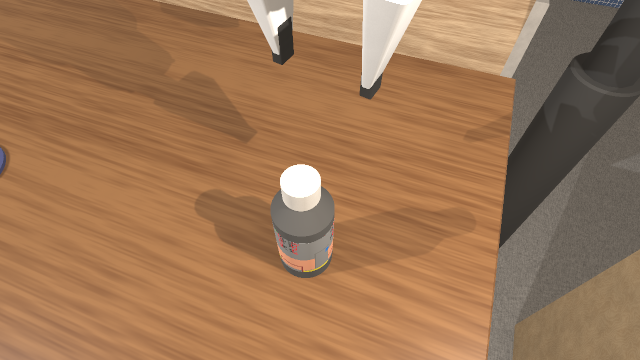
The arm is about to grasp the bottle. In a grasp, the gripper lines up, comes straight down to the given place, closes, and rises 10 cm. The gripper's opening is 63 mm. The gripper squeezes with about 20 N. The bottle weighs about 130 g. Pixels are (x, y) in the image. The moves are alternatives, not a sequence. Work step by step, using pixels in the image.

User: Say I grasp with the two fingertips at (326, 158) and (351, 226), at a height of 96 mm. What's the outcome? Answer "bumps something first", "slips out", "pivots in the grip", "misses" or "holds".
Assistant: Way in: clear.
Between the pads: nothing. They close 5 mm to the side of it.
Answer: misses

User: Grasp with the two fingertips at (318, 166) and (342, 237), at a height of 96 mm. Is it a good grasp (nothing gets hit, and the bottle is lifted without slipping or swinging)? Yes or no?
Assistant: Way in: clear.
The fingers overlap it by 22 mm from their tips.
They meet a corner or a slope.
That's too steep for friction to hold.
Answer: No
